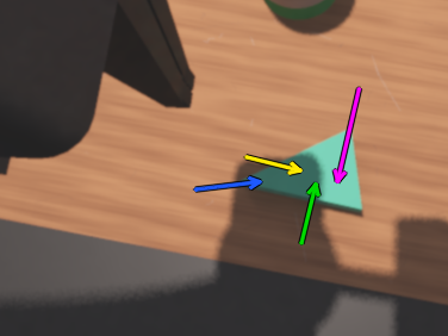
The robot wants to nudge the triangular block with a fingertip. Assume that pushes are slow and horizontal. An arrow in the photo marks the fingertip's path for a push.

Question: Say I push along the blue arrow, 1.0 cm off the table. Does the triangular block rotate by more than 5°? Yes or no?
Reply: No
